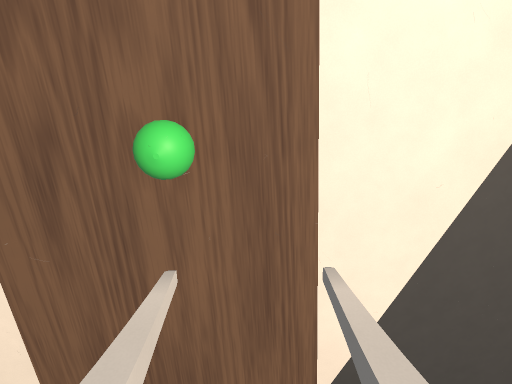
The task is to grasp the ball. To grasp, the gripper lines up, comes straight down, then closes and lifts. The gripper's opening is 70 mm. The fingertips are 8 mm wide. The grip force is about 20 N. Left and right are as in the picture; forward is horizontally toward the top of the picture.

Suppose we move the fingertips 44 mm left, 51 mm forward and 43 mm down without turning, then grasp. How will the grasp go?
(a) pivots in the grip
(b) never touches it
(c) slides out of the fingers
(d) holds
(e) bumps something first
d
